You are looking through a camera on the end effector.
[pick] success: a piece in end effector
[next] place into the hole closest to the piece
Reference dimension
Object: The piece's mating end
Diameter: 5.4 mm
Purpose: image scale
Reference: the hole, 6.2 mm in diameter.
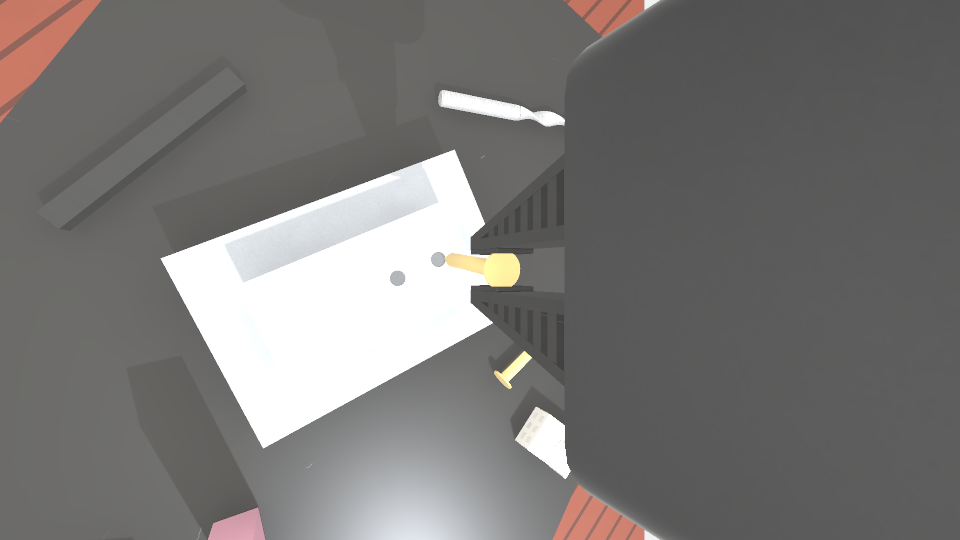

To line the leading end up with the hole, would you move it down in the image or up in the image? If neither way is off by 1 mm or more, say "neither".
neither
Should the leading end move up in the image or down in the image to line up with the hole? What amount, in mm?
down, 0.1 mm
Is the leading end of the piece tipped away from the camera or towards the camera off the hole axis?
towards
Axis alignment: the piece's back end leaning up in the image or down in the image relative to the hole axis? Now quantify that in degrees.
down, 5°
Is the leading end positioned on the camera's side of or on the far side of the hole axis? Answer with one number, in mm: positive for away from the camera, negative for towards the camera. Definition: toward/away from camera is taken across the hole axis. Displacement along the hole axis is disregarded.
2.7
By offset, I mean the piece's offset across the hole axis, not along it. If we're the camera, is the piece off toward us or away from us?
away from us
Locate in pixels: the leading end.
(445, 258)
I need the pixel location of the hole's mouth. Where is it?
(438, 259)
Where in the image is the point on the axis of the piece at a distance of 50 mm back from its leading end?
(502, 270)
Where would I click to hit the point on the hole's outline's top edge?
(437, 251)
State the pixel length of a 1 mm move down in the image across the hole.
2.5
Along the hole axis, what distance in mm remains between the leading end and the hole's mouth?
1.2 mm
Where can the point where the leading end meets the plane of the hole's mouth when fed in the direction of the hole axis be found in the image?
(444, 258)
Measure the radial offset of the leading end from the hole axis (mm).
2.7 mm
